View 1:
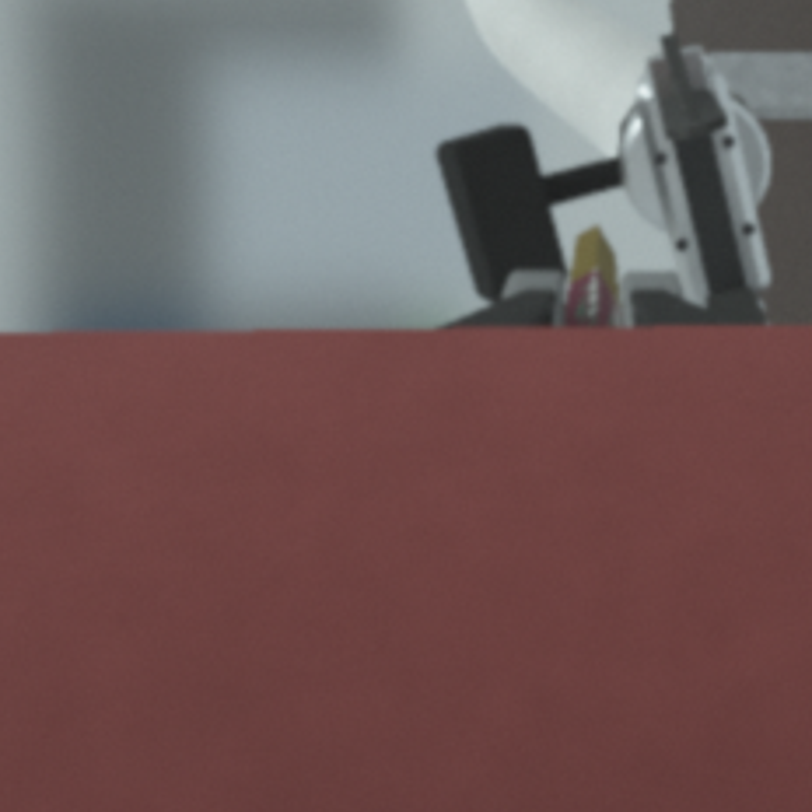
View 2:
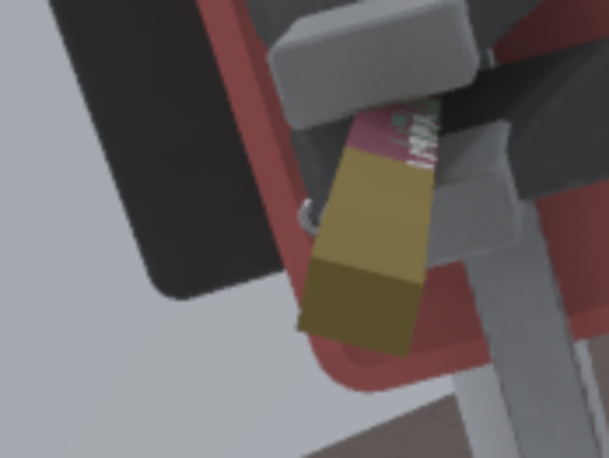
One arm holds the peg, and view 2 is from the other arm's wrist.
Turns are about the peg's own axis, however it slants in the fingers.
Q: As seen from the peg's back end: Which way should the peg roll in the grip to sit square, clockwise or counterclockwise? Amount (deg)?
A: clockwise, 29°
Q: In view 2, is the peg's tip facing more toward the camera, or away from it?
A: toward
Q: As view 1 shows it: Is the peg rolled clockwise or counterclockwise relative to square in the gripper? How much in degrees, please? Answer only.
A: counterclockwise, 29°
